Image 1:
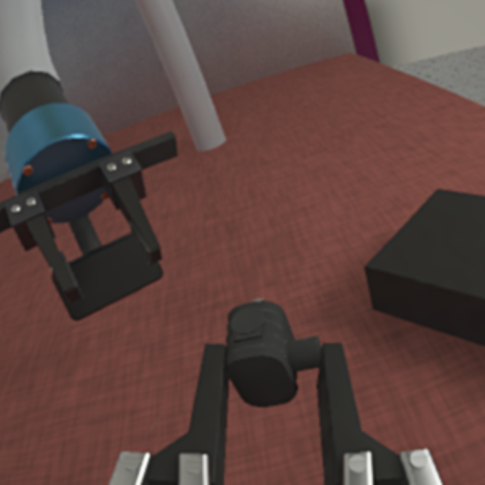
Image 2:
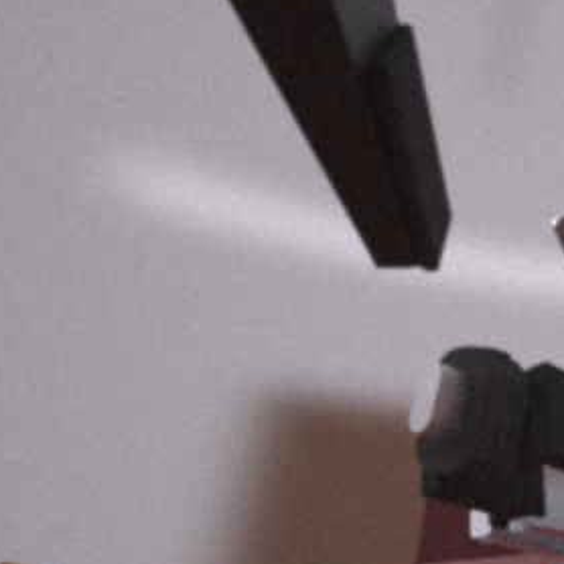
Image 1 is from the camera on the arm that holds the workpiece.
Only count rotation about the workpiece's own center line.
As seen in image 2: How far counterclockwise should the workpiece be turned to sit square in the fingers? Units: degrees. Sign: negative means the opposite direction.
17
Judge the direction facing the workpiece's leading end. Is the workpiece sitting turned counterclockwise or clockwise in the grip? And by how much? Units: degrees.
Clockwise, 17°
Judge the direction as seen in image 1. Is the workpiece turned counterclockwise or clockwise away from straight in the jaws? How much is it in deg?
Counterclockwise, 17°
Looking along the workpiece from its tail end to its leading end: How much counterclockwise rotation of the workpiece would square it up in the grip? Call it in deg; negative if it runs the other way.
-17
